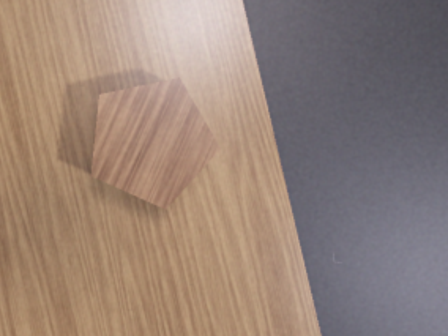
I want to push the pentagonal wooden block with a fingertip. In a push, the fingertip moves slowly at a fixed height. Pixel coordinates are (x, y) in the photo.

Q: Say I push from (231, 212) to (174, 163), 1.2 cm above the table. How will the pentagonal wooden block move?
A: It slides along with almost no turn.
